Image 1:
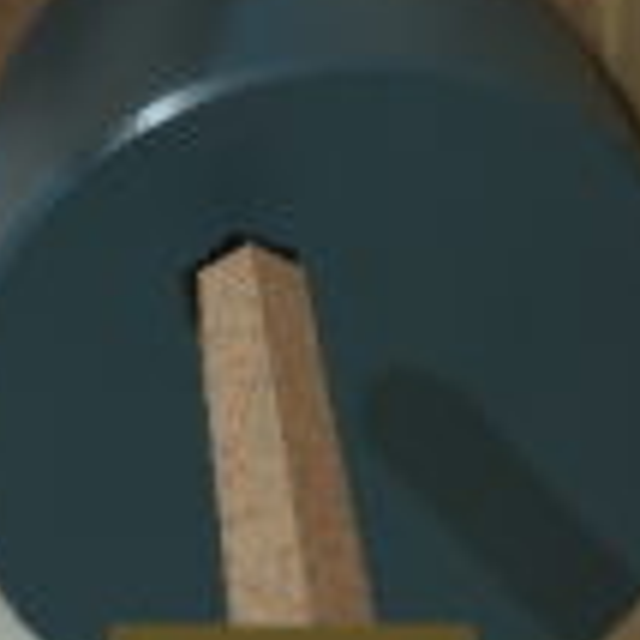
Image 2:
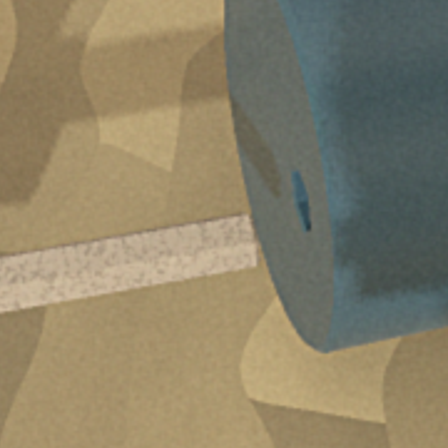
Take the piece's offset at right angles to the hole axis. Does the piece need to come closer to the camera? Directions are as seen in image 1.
No.

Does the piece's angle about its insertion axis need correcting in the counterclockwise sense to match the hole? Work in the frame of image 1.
Yes.

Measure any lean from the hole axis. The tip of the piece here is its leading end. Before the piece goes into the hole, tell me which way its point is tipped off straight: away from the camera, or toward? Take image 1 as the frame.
Toward

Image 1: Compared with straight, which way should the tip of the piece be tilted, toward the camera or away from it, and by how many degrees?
Away from the camera, 2°
